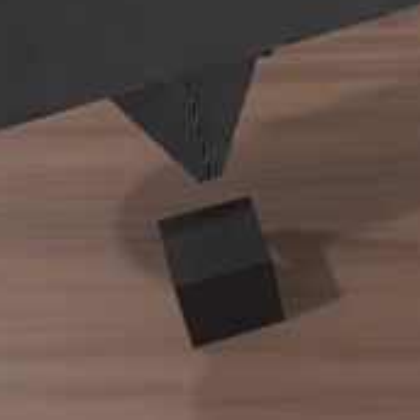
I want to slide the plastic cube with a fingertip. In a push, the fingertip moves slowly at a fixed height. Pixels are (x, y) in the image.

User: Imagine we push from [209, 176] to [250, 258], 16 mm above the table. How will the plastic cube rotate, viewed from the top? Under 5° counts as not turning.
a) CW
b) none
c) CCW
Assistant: a
